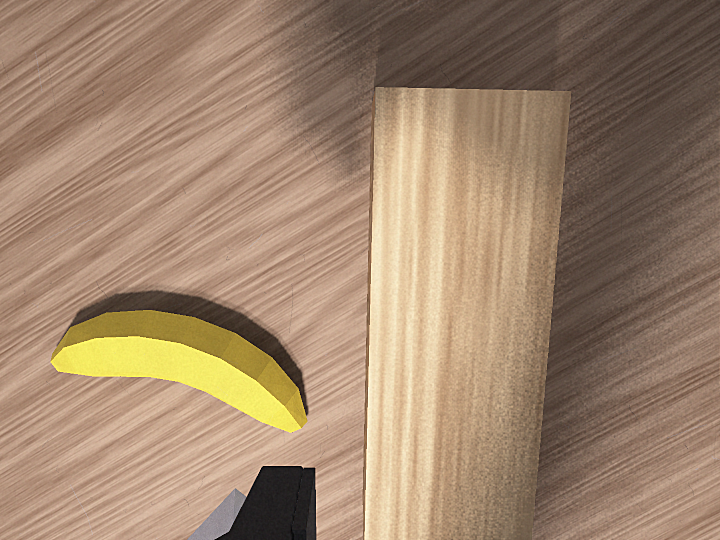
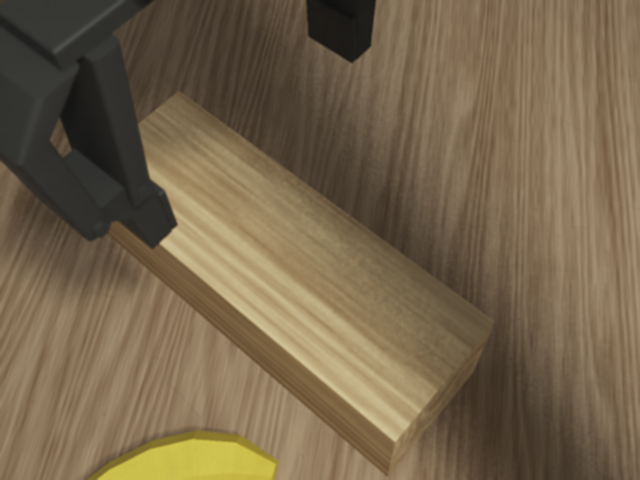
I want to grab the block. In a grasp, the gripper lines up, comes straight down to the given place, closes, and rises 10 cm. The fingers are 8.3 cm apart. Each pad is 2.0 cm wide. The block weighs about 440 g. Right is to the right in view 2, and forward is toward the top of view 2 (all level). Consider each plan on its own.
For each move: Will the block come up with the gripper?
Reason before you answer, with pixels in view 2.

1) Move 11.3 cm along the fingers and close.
Open fingertips: (212, 342) and (334, 217)
Their height above the table: 3.4 cm
Way in: clear.
The fingers overlap it by 2.8 cm from their tips.
Width at the pads: 6.3 cm
Once gripped, the pads press on it head-on.
Weight: about 440 g
Center of mass: (278, 274), 0.3 cm horizontally from the middle of where it's gripped
The pads can hold that.
Answer: Yes

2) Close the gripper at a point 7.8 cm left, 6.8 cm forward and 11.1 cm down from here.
Open fingertips: (61, 211) and (183, 107)
Their height above the table: 3.5 cm
Way in: clear.
The fingers overlap it by 2.6 cm from their tips.
They meet a corner or a slope.
That's too steep for friction to hold.
Answer: No

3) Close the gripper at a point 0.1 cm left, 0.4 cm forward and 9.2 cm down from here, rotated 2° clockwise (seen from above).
Open fingertips: (199, 313) and (333, 189)
Their height above the table: 5.4 cm
Way in: clear.
The fingers overlap it by 0.7 cm from their tips.
Width at the pads: 6.3 cm
Once gripped, the pads press on it head-on.
Weight: about 440 g
Center of mass: (278, 274), 0.3 cm horizontally from the middle of where it's gripped
The pads can hold that.
Answer: Yes

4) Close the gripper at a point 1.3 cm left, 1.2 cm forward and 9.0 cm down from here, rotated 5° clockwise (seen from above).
Open fingertips: (169, 289) and (309, 172)
Their height above the table: 5.7 cm
Way in: clear.
The fingers overlap it by 0.4 cm from their tips.
Width at the pads: 6.5 cm
Once gripped, the pads press on it head-on.
Weight: about 440 g
Center of mass: (278, 274), 1.7 cm horizontally from the middle of where it's gripped
The pads can hold that.
Answer: Yes

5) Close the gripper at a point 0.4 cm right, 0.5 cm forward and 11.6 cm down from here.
Open fingertips: (222, 334) and (341, 211)
Their height above the table: 3.1 cm
Way in: clear.
The fingers overlap it by 3.1 cm from their tips.
Width at the pads: 6.3 cm
Once gripped, the pads press on it head-on.
Weight: about 440 g
Center of mass: (278, 274), 0.2 cm horizontally from the middle of where it's gripped
The pads can hold that.
Answer: Yes
